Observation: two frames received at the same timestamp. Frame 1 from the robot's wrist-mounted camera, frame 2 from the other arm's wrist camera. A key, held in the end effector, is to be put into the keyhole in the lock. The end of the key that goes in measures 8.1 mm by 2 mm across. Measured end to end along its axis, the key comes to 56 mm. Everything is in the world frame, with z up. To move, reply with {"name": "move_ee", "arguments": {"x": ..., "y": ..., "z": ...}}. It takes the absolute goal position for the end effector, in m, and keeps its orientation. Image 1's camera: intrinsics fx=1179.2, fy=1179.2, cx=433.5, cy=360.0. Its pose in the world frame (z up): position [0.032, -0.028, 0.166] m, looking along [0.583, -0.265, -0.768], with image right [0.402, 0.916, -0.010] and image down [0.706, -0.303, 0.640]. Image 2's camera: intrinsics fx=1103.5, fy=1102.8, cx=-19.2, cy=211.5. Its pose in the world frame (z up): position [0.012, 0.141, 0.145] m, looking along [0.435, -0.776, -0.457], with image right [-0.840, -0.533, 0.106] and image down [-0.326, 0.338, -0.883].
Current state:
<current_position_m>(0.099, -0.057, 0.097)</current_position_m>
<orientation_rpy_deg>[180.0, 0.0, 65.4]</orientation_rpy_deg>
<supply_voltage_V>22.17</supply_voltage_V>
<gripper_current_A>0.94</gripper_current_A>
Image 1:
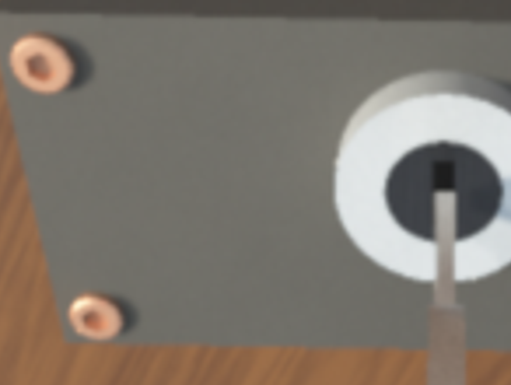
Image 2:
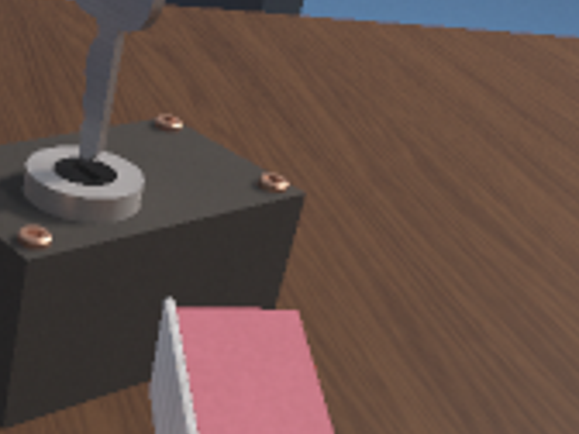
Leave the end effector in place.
{"name": "move_ee", "arguments": {"x": 0.099, "y": -0.057, "z": 0.097}}
